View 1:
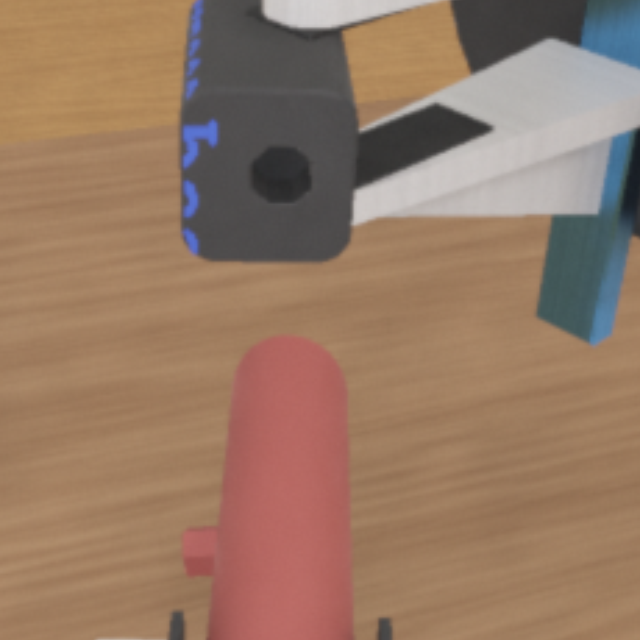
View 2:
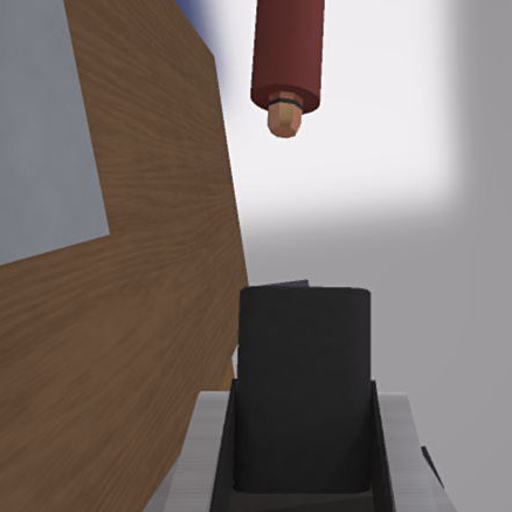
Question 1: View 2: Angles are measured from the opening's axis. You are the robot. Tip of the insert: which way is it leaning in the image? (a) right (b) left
b
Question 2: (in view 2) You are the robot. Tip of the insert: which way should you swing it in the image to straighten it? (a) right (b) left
a
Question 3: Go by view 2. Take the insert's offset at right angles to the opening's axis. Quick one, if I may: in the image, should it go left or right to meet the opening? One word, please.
right
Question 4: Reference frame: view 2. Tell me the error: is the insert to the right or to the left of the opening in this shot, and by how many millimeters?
To the left, 4 millimeters
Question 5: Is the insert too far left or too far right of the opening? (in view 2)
left
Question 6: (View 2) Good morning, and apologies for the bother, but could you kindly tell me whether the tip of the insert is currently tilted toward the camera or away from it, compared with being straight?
Toward
